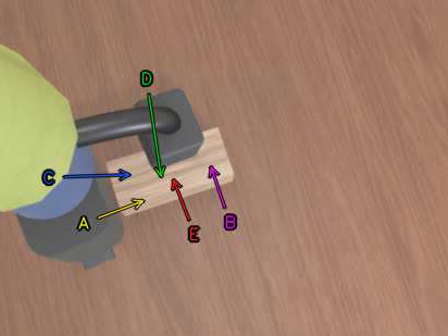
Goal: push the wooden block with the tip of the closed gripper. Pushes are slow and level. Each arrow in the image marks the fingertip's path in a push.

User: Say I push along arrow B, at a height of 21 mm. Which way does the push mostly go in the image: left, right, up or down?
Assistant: up

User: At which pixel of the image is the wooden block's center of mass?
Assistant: [170, 172]

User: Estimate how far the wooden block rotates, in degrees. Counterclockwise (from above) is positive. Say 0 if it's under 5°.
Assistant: 19
